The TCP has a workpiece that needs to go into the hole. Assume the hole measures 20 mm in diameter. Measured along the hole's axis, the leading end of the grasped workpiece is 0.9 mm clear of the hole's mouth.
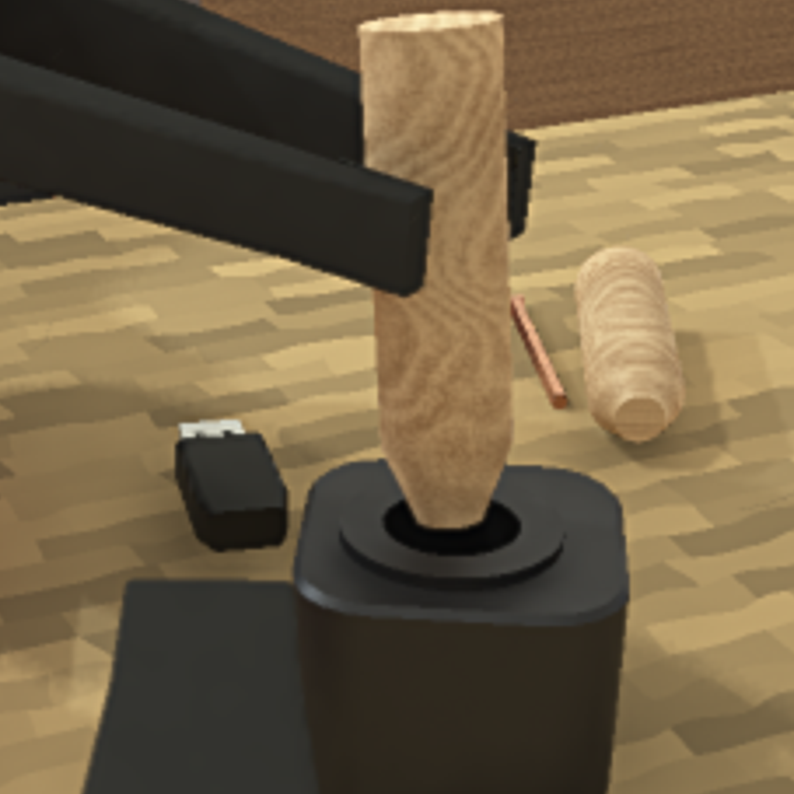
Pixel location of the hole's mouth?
(451, 523)

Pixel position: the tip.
(449, 516)

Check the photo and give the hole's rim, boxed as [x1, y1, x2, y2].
[382, 492, 520, 556]

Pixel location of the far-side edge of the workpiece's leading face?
(450, 505)

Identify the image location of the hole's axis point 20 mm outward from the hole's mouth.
(458, 396)

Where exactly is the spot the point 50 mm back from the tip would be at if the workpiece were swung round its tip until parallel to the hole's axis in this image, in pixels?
(467, 181)

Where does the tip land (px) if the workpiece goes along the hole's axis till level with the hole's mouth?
(449, 522)

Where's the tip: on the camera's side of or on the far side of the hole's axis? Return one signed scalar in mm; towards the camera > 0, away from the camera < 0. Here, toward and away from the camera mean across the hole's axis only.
-0.3

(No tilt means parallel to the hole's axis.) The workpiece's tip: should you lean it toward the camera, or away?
away

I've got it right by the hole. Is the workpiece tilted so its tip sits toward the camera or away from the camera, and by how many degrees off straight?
Tip toward the camera, 7°

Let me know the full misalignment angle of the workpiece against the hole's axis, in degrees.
9°
